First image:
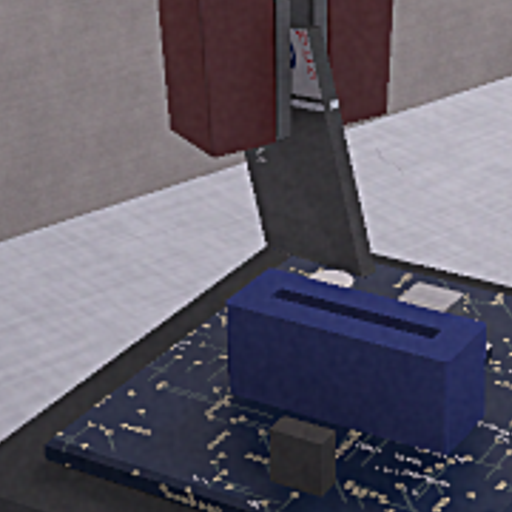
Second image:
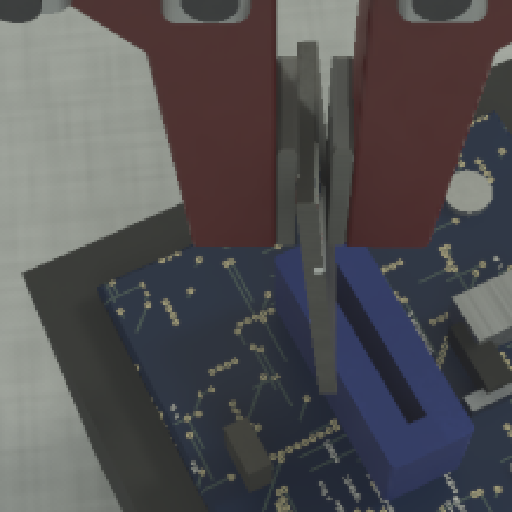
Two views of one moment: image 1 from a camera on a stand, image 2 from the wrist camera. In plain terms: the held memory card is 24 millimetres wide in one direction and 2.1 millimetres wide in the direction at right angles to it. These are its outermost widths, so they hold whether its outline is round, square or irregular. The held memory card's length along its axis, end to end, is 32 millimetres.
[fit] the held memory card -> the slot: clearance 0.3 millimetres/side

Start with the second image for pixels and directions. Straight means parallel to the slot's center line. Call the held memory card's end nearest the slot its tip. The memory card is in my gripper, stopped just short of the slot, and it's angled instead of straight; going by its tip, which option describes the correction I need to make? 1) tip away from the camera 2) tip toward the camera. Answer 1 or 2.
1
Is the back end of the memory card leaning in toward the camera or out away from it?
away
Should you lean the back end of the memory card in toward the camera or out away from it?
toward
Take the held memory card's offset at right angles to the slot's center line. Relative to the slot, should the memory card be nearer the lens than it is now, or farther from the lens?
Farther
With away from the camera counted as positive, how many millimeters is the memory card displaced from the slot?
-2 mm
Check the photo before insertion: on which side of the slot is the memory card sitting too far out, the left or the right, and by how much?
The left, 6 mm
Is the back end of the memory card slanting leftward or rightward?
It slants leftward.
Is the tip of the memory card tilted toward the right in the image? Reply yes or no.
yes
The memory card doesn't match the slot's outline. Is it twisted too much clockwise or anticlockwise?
clockwise
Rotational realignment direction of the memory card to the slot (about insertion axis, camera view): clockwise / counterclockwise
counterclockwise
